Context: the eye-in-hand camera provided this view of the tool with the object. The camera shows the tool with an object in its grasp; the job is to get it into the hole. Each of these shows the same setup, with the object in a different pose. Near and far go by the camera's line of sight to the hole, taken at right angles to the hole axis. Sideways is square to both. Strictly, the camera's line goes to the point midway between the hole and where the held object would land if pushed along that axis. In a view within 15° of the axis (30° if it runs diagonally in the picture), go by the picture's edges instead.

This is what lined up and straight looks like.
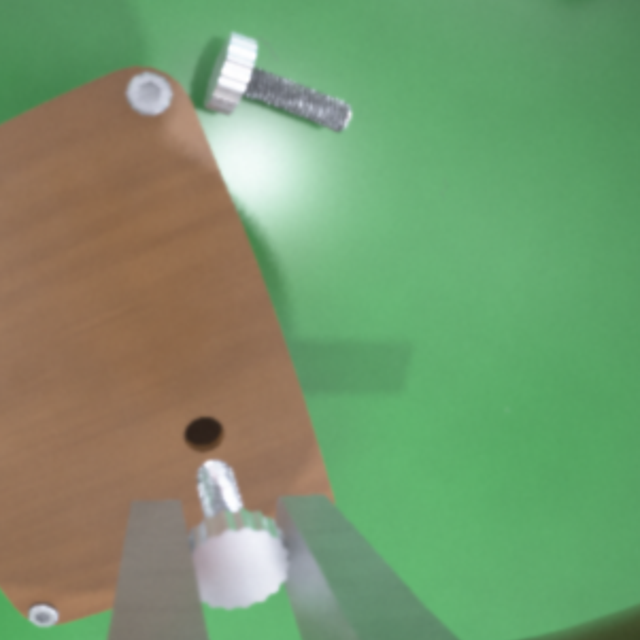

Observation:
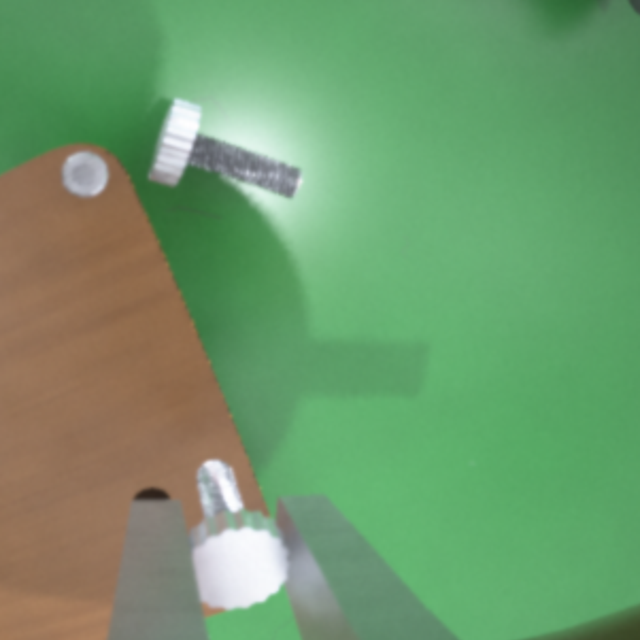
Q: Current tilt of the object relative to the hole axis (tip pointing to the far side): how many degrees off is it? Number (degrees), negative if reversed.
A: 0
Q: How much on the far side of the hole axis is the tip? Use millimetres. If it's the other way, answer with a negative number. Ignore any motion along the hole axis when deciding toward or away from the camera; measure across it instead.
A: -11
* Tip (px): (214, 474)

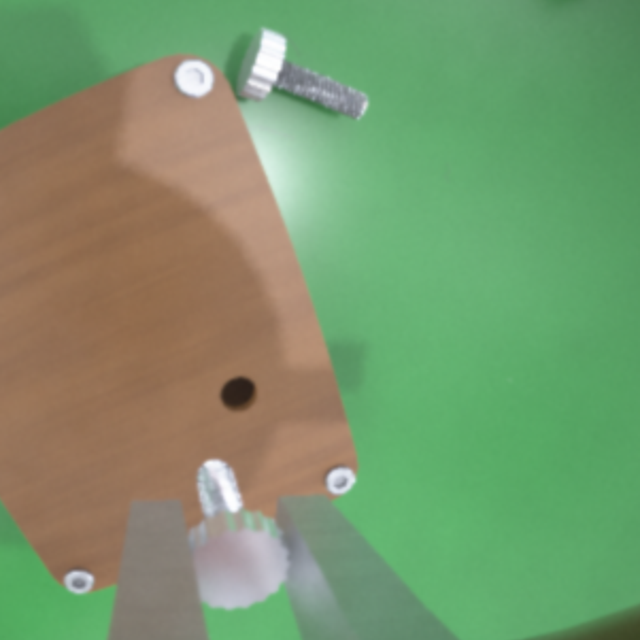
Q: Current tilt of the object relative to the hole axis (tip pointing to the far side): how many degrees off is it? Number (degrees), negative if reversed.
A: -1
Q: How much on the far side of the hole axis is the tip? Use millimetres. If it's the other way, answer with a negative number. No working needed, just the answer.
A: 1
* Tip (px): (214, 474)

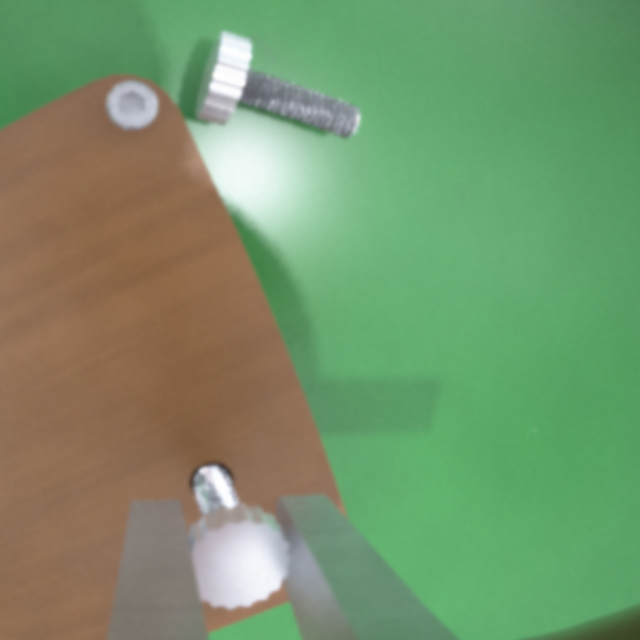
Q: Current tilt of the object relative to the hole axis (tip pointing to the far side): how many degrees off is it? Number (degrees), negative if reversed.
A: 3
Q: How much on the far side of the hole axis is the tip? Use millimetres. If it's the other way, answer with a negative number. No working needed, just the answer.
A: -1
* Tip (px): (211, 481)

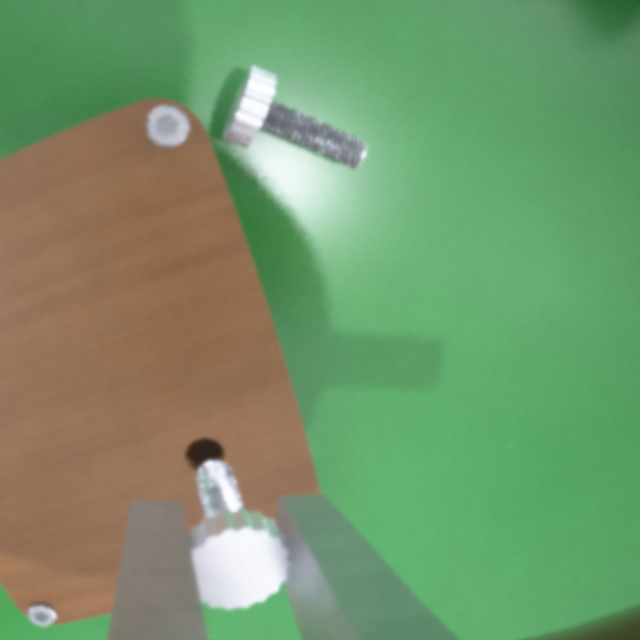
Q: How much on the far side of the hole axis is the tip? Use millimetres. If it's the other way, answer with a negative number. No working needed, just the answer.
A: -5
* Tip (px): (214, 474)

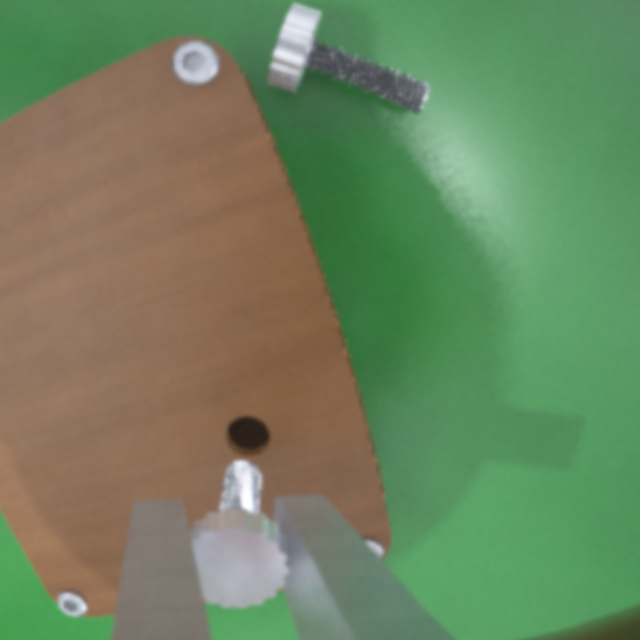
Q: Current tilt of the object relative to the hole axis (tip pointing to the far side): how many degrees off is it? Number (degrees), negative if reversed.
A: -1
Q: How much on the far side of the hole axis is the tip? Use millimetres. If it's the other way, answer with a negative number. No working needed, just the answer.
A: 5
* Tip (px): (242, 475)

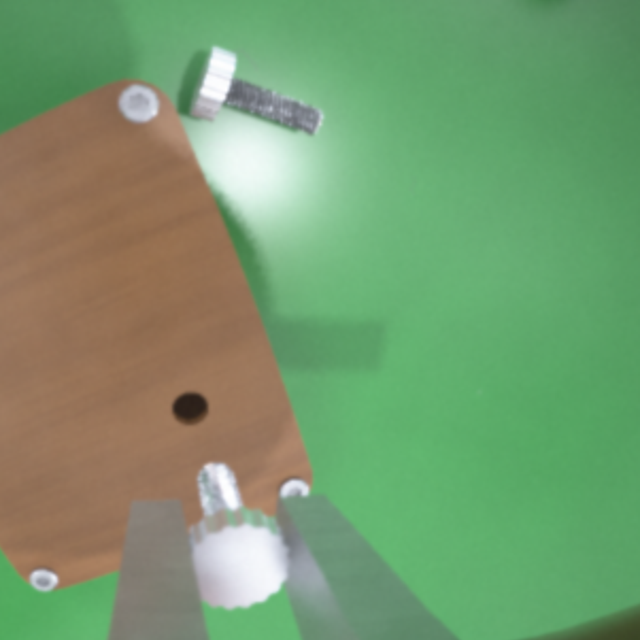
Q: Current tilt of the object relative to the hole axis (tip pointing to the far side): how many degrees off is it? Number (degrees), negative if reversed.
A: 2
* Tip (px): (215, 477)

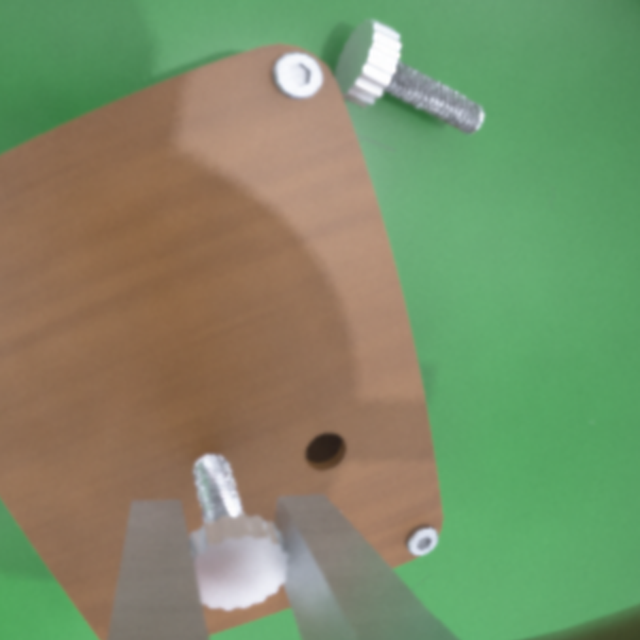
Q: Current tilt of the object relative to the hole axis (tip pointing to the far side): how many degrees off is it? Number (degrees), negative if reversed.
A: -5
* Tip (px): (210, 468)
